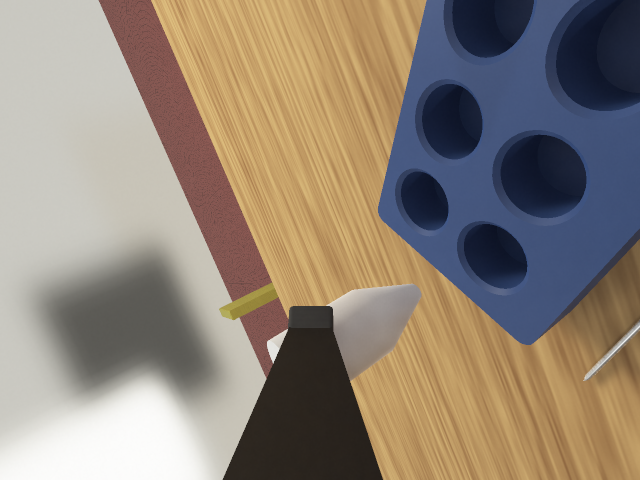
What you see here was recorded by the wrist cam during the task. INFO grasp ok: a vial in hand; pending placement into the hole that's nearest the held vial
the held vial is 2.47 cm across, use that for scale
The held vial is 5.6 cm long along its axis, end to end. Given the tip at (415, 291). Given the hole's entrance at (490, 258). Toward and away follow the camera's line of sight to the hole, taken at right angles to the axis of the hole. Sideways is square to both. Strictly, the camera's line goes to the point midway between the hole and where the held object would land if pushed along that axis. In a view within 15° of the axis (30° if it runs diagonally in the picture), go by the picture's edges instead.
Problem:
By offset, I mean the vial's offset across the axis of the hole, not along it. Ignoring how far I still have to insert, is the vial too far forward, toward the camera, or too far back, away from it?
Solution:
It's too far back.
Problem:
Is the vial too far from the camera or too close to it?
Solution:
Too far from the camera, by 2 mm.
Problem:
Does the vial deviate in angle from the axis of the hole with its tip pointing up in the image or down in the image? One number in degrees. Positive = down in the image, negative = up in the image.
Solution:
-2
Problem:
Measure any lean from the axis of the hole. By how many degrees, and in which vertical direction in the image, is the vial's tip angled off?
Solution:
2° up
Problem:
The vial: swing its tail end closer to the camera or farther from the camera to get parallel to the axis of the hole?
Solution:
closer
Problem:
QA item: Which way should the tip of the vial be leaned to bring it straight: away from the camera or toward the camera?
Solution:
The tip should be leaned 2° away from the camera.
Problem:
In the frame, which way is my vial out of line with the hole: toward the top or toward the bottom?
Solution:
top
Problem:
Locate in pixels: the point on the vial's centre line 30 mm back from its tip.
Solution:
(352, 332)
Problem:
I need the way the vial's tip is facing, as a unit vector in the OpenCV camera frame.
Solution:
[0.81, -0.42, 0.41]
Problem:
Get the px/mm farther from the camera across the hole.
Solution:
1.9
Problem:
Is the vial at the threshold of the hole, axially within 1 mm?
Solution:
no
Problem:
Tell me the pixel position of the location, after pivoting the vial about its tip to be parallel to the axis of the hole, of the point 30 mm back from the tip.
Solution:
(352, 329)
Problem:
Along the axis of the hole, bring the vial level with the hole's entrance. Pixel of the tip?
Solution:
(479, 251)
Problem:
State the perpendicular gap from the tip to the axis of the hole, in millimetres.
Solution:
5 mm
